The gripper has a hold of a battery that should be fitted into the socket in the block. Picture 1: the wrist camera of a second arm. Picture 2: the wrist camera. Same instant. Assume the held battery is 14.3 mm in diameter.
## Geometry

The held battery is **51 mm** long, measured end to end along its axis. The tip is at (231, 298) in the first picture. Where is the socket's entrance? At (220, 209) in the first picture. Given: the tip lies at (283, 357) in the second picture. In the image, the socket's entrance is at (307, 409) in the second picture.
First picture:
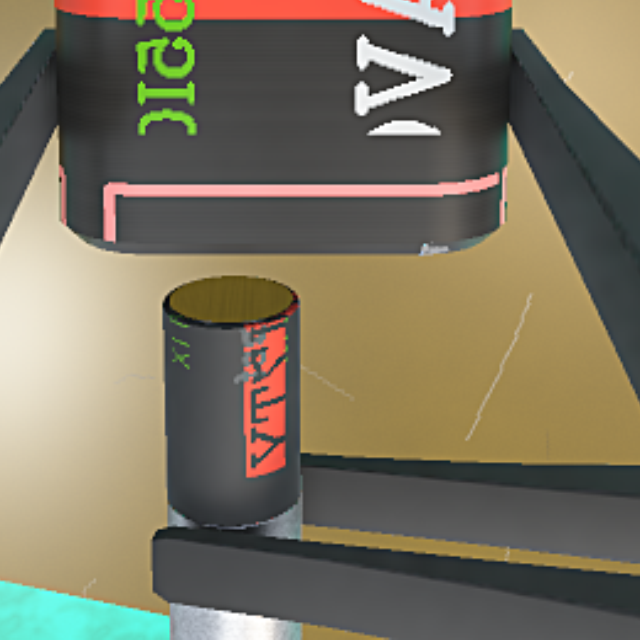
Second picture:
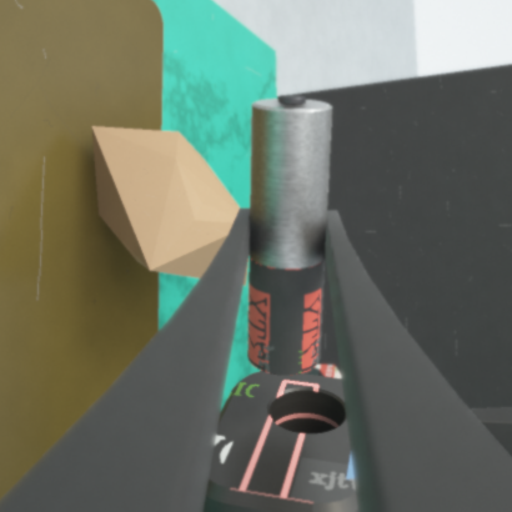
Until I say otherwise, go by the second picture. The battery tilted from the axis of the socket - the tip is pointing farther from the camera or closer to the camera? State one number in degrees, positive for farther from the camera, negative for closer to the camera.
1
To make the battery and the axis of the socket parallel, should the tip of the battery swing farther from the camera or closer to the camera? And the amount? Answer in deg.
1 degree closer
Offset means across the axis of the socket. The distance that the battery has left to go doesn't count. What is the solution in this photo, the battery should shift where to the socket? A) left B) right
B
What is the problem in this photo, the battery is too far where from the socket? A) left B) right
A
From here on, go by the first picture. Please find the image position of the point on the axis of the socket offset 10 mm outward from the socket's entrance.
(221, 305)
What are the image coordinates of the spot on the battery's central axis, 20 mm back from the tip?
(233, 477)
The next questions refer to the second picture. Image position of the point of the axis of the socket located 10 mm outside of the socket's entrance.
(309, 364)
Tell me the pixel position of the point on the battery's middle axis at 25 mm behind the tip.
(287, 237)
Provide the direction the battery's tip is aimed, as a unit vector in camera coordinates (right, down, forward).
[-0.03, 0.97, 0.26]
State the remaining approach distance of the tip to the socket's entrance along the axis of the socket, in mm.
11.2 mm
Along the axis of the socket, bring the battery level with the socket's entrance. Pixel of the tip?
(282, 407)
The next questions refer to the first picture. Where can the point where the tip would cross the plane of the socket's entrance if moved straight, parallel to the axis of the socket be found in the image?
(230, 194)
